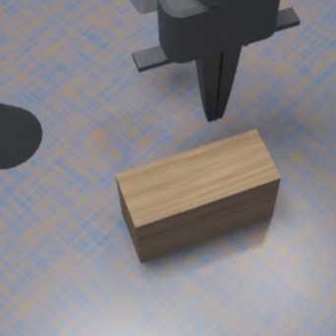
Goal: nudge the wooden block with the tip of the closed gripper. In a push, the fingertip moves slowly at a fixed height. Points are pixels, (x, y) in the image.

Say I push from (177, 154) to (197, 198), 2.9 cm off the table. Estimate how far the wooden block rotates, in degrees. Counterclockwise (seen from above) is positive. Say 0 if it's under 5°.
0
